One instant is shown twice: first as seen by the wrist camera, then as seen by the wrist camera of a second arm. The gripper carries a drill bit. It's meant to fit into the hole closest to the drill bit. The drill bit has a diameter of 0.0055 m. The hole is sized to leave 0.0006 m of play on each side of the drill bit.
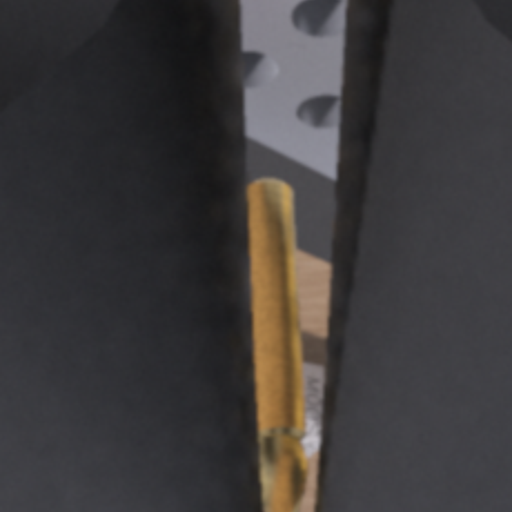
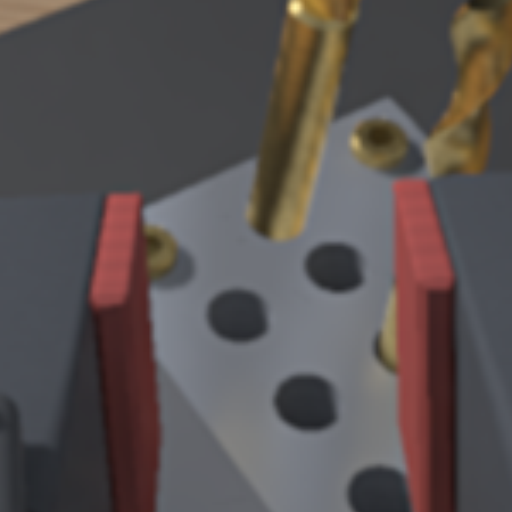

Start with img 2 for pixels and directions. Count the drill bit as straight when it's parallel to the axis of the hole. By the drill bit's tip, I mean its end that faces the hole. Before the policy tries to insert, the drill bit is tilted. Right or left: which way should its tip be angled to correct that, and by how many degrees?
Right, 3.5 degrees
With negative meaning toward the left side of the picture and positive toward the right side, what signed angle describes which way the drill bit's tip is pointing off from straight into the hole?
-3.5°
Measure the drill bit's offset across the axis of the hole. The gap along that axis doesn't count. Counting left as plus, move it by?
2.3 mm
